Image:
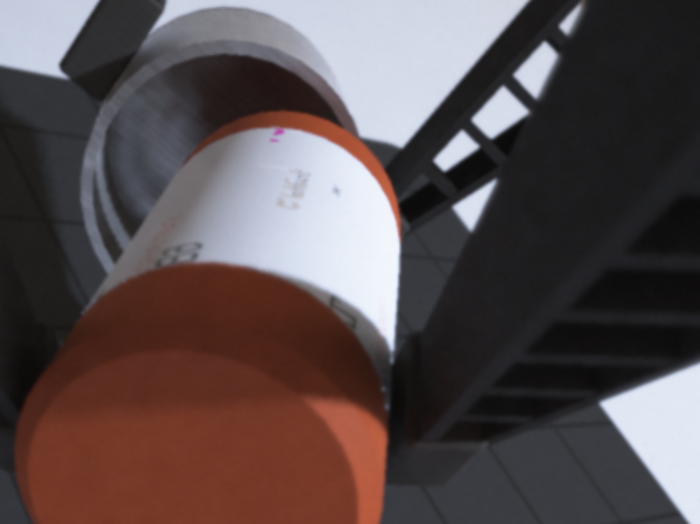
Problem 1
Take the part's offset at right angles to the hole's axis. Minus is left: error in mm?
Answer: 8.3 mm

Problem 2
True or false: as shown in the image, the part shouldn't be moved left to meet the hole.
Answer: False

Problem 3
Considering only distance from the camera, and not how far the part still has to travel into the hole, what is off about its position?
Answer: It is too far from the camera

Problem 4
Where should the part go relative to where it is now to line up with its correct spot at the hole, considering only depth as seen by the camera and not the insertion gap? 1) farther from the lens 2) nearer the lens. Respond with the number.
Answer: 2

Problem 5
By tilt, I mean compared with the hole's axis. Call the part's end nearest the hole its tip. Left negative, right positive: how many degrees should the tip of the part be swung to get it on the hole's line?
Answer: -10°

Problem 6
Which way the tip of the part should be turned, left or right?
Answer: It should be turned to the left.

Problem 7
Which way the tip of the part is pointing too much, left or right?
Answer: It points too much to the right.
